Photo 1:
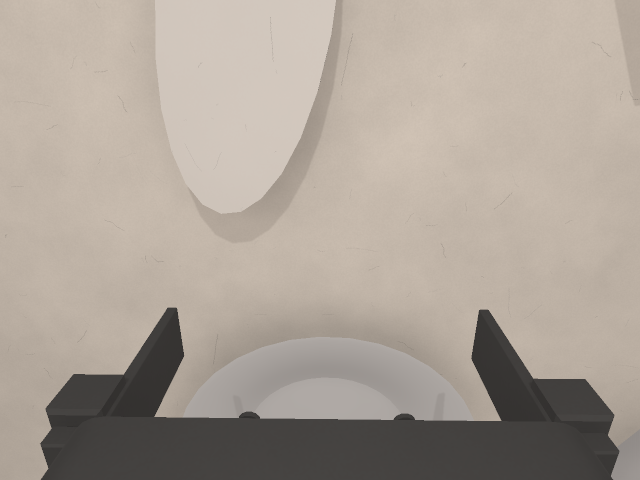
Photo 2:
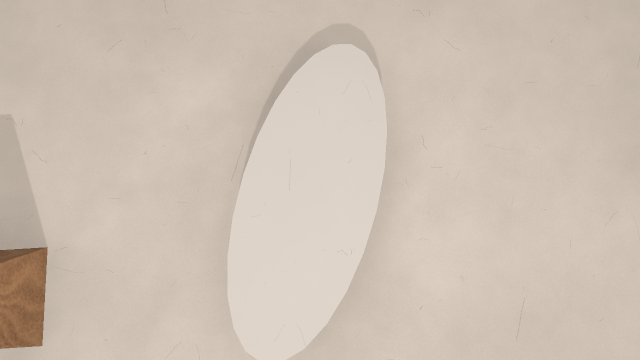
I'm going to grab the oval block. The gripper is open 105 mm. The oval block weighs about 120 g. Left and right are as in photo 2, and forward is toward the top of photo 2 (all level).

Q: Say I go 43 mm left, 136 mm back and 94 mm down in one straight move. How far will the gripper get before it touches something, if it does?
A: About 108 mm
